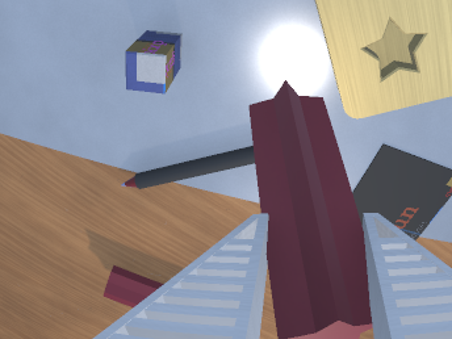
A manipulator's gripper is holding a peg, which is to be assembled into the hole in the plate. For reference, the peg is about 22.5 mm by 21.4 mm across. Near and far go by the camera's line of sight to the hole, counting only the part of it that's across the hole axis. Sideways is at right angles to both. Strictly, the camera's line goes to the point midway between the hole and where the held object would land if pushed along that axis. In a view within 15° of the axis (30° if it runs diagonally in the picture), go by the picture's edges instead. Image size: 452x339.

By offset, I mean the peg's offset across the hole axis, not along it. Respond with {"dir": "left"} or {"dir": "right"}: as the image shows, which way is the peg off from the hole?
{"dir": "left"}

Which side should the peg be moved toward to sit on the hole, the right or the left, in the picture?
right

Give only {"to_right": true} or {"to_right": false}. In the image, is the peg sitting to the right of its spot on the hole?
{"to_right": false}

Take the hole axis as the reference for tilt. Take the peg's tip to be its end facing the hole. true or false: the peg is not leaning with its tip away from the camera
true

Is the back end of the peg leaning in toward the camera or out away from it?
away

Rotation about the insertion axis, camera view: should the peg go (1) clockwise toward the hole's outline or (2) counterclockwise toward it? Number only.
2
